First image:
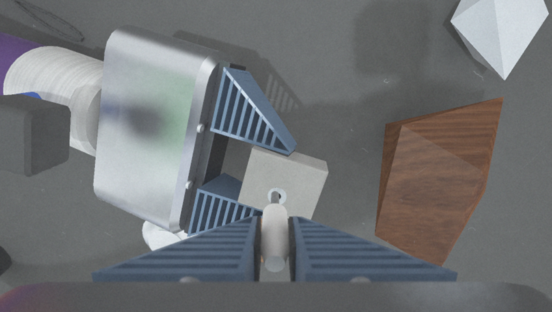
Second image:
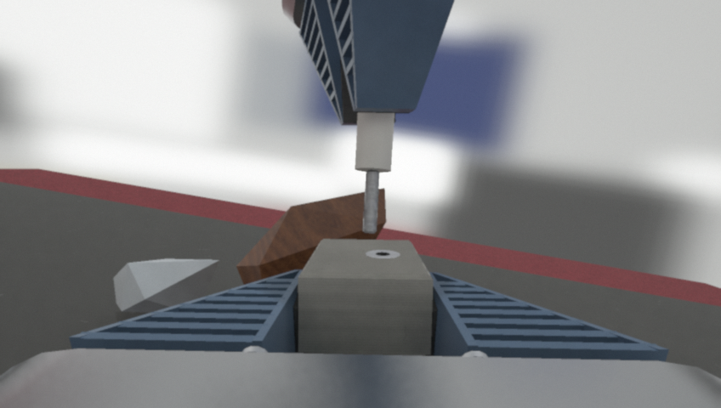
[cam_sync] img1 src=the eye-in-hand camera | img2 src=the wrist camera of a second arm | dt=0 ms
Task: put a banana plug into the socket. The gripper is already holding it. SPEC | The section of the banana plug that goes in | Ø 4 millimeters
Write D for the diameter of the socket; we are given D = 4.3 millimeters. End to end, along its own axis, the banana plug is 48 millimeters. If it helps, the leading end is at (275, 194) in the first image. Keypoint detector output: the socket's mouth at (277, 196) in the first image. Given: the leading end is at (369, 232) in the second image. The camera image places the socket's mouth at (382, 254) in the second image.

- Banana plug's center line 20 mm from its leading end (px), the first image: (274, 216)
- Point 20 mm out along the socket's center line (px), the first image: (272, 214)
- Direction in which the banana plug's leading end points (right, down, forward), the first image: [0.00, -0.35, 0.94]
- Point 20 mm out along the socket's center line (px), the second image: (384, 185)
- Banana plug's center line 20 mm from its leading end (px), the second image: (373, 163)
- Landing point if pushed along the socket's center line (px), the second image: (369, 255)
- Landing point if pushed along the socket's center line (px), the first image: (276, 188)
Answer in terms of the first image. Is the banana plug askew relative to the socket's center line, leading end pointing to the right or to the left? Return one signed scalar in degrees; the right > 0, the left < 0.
-7
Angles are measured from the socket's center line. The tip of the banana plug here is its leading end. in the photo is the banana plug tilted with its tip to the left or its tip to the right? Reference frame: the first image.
left
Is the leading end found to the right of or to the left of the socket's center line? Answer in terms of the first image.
Left
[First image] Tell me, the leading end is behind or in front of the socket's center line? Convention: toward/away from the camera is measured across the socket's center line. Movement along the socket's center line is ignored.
In front
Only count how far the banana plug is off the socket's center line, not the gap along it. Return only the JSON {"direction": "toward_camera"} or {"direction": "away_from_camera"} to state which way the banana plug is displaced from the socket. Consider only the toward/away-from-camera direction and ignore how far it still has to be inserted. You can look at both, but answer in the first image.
{"direction": "toward_camera"}
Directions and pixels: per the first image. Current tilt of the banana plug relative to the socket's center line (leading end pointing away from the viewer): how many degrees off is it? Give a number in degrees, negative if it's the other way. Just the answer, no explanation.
-3
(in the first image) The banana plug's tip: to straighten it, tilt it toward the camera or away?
Away, by 3°.
